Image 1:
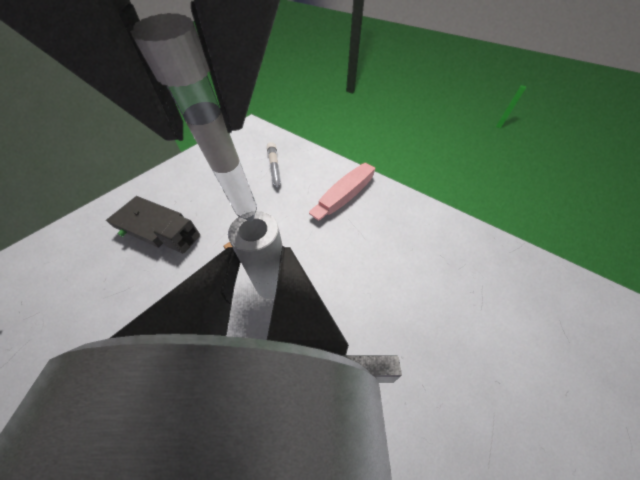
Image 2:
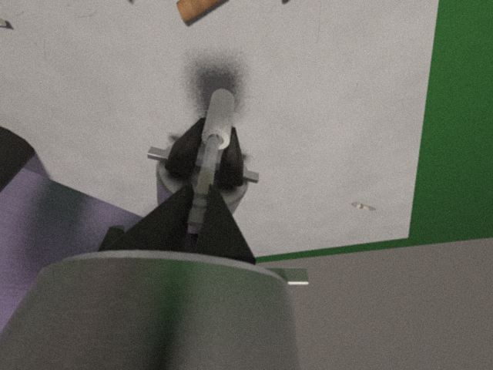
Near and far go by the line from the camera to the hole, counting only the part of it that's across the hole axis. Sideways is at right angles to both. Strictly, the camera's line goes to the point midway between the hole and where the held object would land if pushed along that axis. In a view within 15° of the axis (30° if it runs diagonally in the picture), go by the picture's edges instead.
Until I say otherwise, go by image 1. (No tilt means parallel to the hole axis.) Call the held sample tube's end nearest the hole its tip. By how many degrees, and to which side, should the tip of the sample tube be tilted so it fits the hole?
3° to the left
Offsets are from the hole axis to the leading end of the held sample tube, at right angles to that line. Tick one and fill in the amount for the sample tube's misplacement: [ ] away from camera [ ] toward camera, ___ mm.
Away from camera, 5 mm
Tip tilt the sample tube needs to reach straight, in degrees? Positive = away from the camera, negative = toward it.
-6°
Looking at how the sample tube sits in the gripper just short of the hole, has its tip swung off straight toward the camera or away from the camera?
Its tip has swung 6° away from the camera.
